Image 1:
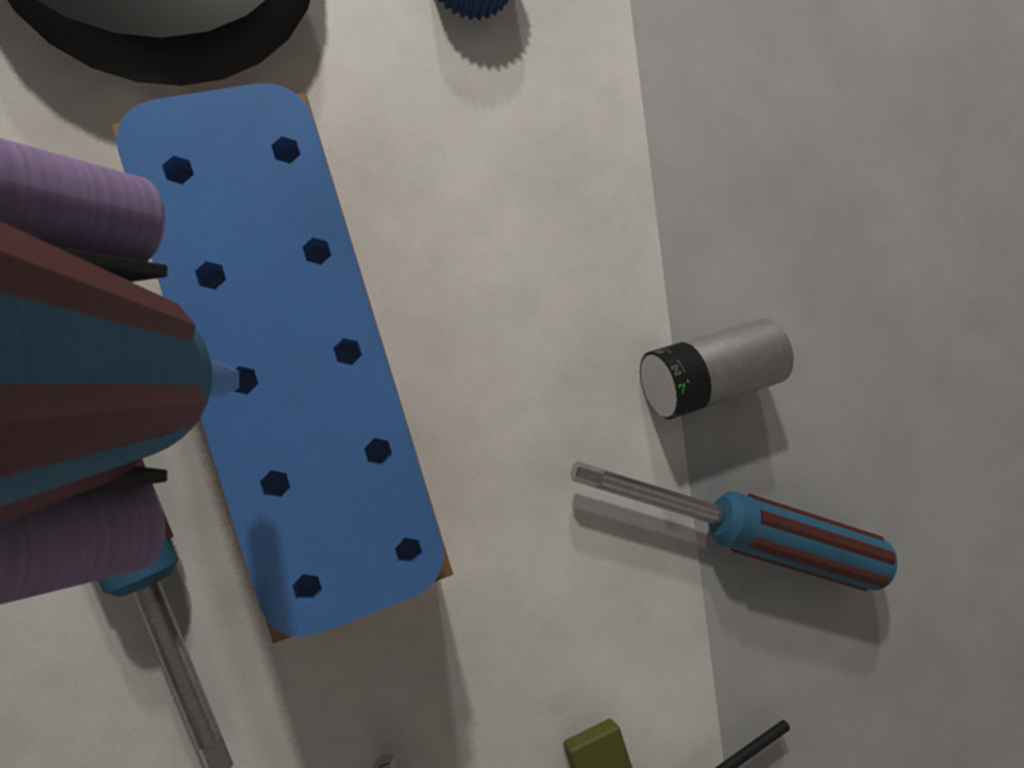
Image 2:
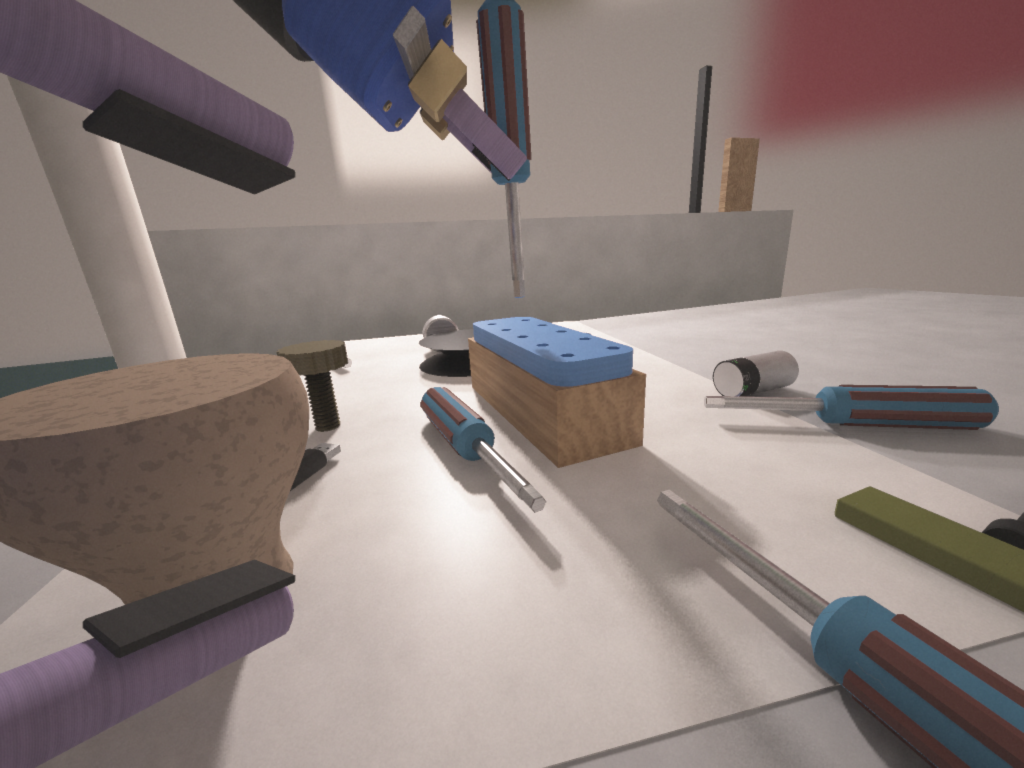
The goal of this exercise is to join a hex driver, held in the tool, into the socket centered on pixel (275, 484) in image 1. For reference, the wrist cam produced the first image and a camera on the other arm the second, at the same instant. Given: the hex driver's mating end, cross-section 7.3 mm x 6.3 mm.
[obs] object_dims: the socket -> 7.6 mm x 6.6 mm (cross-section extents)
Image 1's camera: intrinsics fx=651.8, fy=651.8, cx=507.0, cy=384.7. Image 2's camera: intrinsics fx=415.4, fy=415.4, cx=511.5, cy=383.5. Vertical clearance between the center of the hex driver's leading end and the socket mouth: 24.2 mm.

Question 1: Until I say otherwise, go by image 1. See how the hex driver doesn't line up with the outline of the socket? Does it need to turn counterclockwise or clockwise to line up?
counterclockwise
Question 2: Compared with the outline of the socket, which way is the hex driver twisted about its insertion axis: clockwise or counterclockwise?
It's twisted clockwise.
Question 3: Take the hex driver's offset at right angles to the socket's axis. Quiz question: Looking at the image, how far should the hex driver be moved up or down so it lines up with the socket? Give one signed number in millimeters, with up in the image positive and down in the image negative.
-25 mm
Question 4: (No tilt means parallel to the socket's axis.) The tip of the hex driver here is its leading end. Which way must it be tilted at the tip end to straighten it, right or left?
left
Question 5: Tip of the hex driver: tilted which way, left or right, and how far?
2° to the right
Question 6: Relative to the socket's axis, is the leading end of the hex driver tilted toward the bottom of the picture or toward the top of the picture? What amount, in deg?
Up, 4°
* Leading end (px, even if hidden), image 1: (223, 379)
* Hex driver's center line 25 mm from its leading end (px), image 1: (196, 378)
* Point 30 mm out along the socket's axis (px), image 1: (263, 496)
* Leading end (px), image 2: (519, 296)
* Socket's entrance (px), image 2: (542, 345)
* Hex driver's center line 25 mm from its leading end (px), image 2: (516, 252)
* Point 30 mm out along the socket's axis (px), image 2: (541, 289)
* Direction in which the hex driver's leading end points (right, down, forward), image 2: [0.08, 0.93, 0.37]
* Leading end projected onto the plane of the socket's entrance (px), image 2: (521, 337)
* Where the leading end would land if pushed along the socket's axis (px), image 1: (239, 386)
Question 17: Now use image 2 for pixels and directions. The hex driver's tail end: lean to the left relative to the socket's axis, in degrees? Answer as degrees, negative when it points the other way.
1
